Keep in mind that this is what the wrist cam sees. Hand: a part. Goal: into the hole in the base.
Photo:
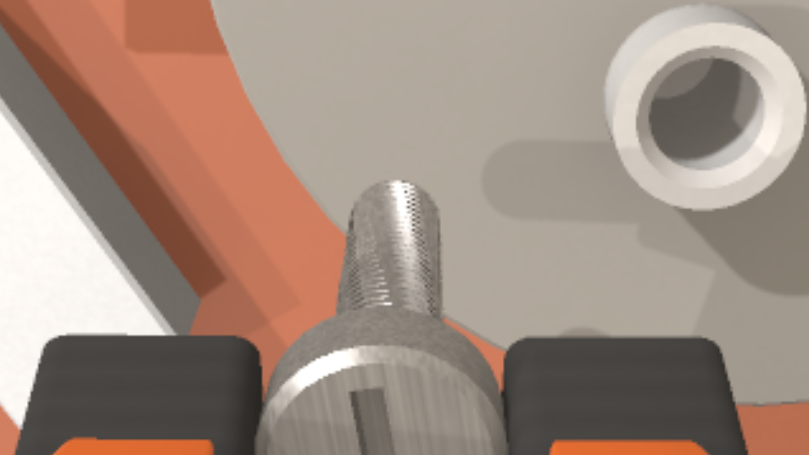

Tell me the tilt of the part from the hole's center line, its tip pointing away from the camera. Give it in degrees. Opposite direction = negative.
0.0
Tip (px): (394, 222)
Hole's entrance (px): (709, 118)
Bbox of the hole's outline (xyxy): [651, 61, 767, 174]
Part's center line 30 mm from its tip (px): (382, 431)
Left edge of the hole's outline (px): (652, 133)
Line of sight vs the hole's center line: 18.2°
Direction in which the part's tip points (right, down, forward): [0.02, -0.41, 0.91]
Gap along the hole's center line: 0.39 cm
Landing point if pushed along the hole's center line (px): (395, 203)
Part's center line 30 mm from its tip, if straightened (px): (382, 431)
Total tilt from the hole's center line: 0.0°
